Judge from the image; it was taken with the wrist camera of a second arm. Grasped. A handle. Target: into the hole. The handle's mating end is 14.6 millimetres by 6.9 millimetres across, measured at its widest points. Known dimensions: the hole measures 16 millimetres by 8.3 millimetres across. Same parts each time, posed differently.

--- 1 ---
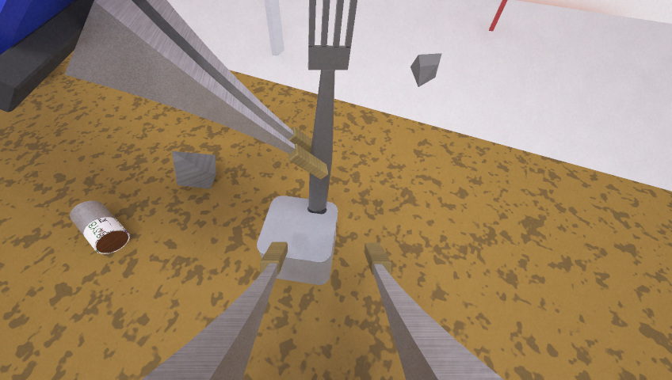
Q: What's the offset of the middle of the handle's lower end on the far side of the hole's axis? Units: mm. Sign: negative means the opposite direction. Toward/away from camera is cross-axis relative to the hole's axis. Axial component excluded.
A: 0.0

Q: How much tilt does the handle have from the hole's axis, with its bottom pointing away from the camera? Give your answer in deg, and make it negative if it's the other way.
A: +1

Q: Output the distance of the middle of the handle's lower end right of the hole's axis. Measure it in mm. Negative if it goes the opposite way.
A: +0.2

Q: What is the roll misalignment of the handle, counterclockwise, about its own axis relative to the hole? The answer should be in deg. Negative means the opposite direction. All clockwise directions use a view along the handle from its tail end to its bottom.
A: +17
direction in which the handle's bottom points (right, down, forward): [-0.08, 0.61, 0.79]

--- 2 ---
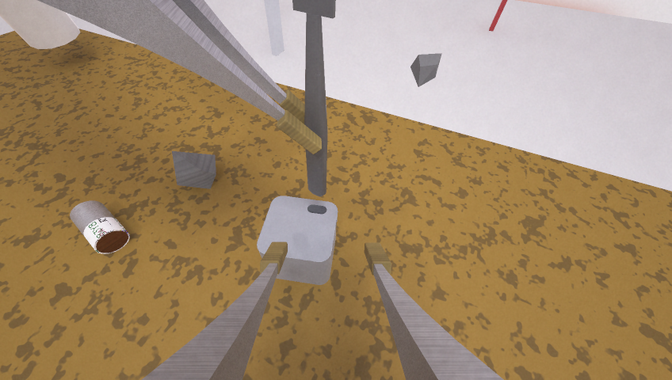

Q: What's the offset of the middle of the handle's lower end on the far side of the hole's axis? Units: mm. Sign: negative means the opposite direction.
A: -0.1

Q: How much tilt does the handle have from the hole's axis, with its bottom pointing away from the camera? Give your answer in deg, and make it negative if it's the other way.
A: -1

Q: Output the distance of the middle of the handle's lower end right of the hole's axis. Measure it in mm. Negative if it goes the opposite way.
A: +0.4

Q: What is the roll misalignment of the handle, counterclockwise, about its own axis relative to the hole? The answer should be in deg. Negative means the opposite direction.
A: -19
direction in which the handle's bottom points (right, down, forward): [-0.03, 0.63, 0.78]

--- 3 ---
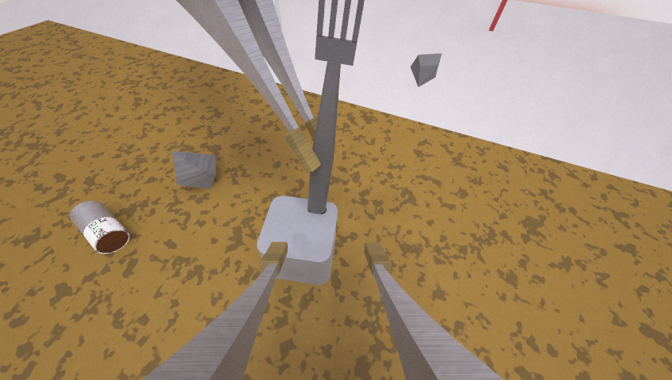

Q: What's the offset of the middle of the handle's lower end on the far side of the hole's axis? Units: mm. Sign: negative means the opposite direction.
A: -3.3

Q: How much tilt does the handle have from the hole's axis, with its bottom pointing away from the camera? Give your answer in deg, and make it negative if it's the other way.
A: -4

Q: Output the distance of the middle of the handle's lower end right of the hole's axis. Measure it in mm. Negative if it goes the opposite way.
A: -1.0

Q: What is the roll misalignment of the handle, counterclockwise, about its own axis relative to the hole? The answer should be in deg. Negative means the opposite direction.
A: +1
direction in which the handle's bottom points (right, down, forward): [-0.12, 0.67, 0.73]

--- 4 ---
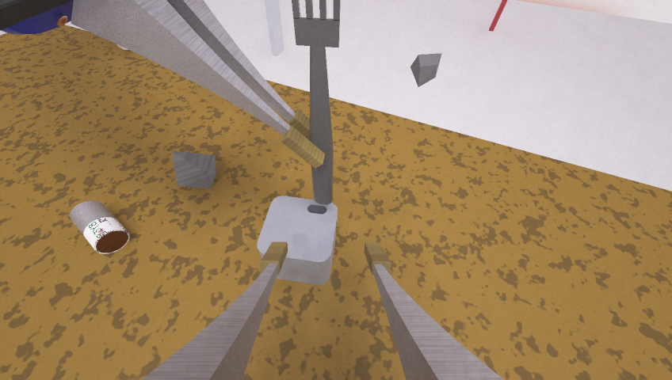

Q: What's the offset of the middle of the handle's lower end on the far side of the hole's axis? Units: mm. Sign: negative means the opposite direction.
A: -1.0

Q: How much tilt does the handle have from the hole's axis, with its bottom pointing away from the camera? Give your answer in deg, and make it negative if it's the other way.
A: +1

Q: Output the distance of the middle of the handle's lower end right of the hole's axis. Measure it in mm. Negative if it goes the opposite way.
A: +5.2

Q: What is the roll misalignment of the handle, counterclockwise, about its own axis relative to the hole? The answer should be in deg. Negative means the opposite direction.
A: +1
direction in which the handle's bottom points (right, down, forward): [0.00, 0.61, 0.79]

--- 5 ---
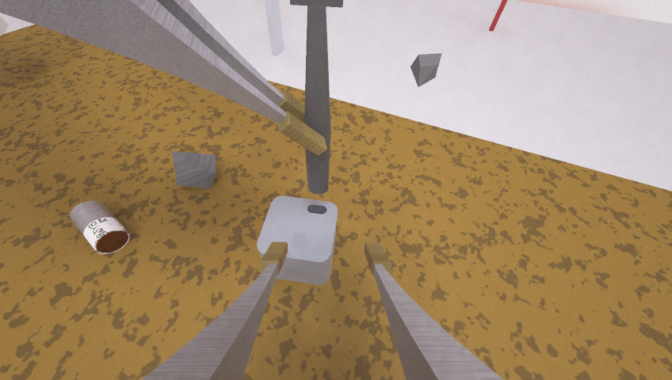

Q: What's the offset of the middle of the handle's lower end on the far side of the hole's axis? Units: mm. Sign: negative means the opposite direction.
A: -4.0

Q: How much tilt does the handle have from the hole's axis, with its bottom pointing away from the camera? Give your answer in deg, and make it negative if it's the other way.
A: +4

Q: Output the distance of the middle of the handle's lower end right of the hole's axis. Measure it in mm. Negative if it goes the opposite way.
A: +1.1

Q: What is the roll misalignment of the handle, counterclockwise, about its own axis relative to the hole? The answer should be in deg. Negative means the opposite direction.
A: +7
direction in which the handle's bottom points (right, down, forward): [-0.04, 0.57, 0.82]

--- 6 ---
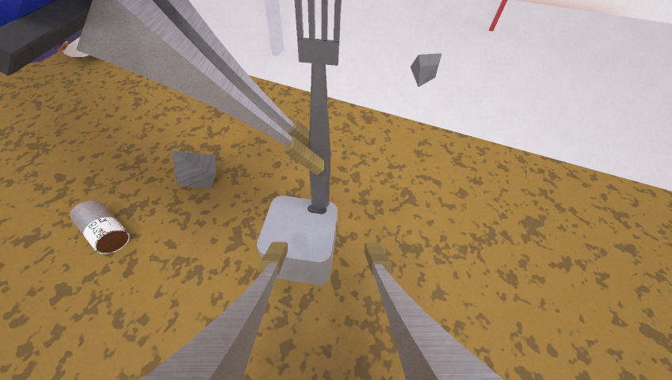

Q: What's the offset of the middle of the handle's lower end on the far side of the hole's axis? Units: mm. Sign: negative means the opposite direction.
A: +2.2

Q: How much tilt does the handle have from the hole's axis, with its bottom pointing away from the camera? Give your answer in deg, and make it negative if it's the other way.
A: 0

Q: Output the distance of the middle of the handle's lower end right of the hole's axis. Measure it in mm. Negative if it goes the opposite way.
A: +2.6

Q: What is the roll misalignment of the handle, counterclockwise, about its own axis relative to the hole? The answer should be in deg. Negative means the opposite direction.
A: 0
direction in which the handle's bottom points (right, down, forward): [-0.03, 0.62, 0.78]

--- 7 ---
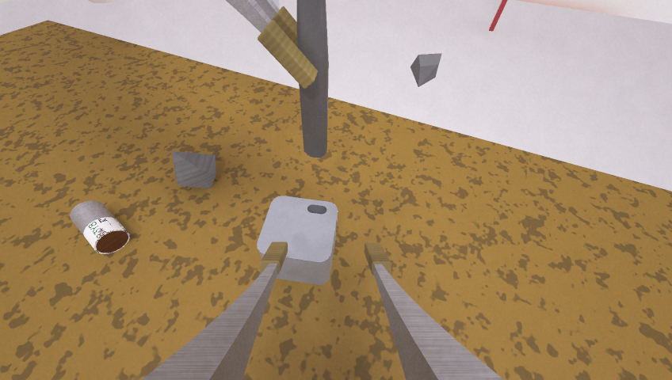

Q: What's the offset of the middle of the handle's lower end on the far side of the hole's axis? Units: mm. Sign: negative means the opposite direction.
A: 0.0

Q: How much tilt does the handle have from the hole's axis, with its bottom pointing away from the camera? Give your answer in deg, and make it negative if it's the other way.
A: 0

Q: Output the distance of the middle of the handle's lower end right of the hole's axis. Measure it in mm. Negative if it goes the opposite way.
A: 0.0

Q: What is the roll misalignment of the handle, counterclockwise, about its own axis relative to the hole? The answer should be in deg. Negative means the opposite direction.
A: 0
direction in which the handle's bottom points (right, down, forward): [-0.03, 0.62, 0.78]

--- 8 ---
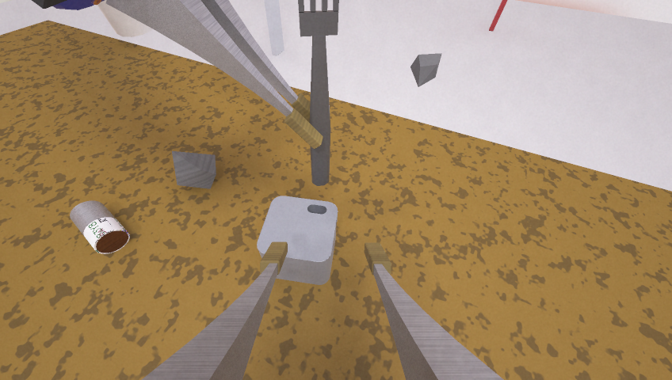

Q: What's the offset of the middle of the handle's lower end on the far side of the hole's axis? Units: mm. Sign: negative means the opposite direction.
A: +21.6

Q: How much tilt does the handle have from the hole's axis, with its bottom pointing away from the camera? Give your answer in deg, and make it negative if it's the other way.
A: +1

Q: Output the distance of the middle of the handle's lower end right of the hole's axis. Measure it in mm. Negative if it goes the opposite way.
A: +3.3

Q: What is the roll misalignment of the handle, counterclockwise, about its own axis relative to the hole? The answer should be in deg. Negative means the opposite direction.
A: +18
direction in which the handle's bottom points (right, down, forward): [-0.02, 0.61, 0.79]
